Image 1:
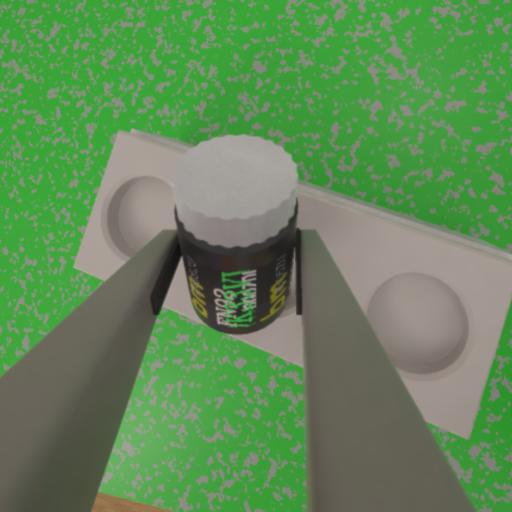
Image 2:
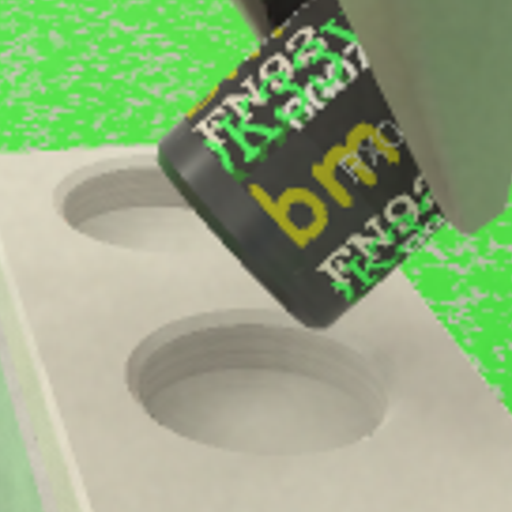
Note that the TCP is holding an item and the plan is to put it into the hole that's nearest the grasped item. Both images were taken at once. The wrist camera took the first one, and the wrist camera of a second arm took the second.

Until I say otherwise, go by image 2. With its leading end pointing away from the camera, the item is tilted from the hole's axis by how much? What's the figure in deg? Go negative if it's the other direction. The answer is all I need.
-22
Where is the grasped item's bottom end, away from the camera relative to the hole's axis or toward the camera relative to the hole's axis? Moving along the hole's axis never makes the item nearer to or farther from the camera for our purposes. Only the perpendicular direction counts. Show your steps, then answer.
Image 2: leading end at (234, 243), hole at (264, 376)
Image 1: leading end at (241, 288), hole at (268, 266)
Let g be the gap along the axis, d the offset away from image 2's camera, and s the offset to the right in image 2
s ≈ -6.5 mm
In image 2 it looks 20.6 mm out along the axis: 0.85 g + 0.52 d + 0.01 s = 20.6
In image 1 it looks 0.1 mm across the axis (down is positive): -0.96 d - 0.27 s = 0.1
Solving: g = 23.3 mm, d = 1.7 mm
=> Away
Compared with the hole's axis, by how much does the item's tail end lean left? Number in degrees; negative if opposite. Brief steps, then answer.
Leading end at (234, 243)
30 mm back along its center line: (376, 114)
If it were straight, that would be at (246, 62)
The difference has a component of 135.7 px right
At about 6.58 px/mm, that's 135.7 / 6.58 = 20.6 mm
Its tail end leans asin(20.6 / 30) = 43° that way, so its leading end points left
=> -43
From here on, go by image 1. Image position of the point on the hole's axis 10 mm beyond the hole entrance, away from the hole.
(262, 271)
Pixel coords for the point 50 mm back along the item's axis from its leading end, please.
(237, 202)
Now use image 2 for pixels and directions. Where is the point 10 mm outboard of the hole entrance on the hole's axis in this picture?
(268, 324)
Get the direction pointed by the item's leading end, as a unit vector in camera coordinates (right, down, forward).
[-0.74, 0.66, 0.12]
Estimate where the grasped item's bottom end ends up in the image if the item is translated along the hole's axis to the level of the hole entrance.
(225, 368)
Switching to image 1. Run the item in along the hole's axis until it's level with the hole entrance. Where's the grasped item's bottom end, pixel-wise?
(257, 275)
